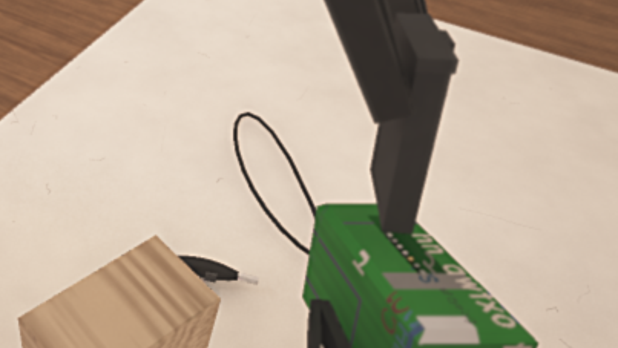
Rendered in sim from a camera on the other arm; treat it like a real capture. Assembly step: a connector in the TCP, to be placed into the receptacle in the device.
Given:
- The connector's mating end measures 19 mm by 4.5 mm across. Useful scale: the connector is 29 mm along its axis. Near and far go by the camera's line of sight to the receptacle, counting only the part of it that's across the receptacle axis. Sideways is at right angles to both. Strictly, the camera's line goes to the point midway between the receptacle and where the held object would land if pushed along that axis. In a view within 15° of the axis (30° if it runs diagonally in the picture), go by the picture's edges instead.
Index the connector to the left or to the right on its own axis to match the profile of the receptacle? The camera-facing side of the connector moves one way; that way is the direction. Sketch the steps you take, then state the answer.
Across its leading end, its midline runs from (375, 199) to (403, 201)
Matched to the receptacle, that would run from (376, 201) to (402, 199)
So it's rolled about 16° to the left
Answer: Right

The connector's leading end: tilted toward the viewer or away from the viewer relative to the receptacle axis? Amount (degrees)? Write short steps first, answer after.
Leading end at (389, 200)
20 mm back along its center line: (411, 93)
If it were straight, that would be at (413, 87)
The difference has a component of 4.6 px toward the viewer
At about 1.6 px/mm, that's 4.6 / 1.6 = 2.9 mm
Its tail end leans asin(2.9 / 20) = 8° that way, so its leading end points away from the viewer
Answer: Away, 8°

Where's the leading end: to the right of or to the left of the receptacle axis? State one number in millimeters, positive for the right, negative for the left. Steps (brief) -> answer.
Leading end at (389, 200), receptacle at (404, 242)
Gap along the axis ≈ 7.4 mm
Pushed straight in, it lands at (381, 238)
Its miss has a component of 23.6 px to the left
Scale that way ≈ 6.34 px/mm
Offset = 23.6 / 6.34 = 3.7 mm
Answer: -3.7

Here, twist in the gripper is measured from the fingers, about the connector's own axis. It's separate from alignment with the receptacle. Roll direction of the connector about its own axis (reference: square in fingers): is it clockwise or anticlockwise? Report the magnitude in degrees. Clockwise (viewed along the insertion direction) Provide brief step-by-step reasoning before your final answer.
Across its leading end, its midline runs from (375, 199) to (403, 201)
Square in the fingers, that would run from (375, 196) to (402, 204)
So it's rolled about 24° anticlockwise
Answer: Anticlockwise, 24°

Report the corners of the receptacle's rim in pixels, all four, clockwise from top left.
(366, 215), (392, 215), (449, 273), (418, 273)

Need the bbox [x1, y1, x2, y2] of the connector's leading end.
[369, 170, 412, 235]

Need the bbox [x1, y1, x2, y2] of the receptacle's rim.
[366, 215, 449, 273]

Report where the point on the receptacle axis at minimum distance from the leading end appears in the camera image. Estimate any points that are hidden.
(413, 204)
